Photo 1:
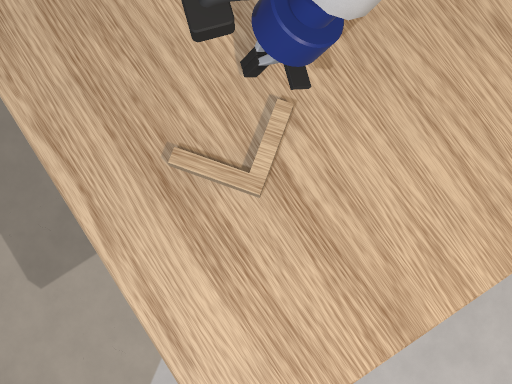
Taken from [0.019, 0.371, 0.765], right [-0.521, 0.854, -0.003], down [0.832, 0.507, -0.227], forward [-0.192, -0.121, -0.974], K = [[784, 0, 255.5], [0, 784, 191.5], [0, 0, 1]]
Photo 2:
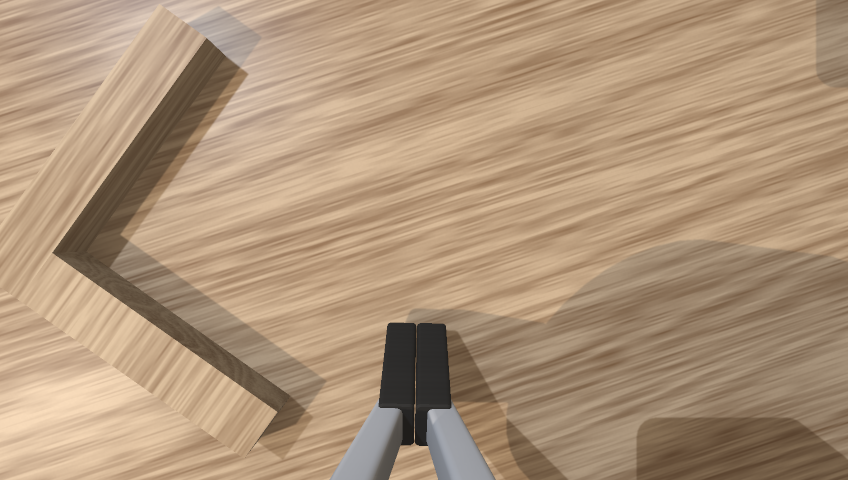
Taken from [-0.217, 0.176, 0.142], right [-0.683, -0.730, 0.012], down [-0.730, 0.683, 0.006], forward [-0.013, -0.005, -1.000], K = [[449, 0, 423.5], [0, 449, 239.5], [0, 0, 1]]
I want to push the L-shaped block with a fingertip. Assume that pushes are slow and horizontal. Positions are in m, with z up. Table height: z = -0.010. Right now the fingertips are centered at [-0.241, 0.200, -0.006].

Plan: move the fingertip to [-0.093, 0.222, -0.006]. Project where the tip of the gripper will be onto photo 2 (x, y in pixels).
[55, 54]

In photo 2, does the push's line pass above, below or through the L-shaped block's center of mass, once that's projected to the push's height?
Above it

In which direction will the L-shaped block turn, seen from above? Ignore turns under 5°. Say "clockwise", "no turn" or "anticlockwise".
anticlockwise

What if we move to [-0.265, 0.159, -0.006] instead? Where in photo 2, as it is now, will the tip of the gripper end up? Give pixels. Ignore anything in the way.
[554, 308]
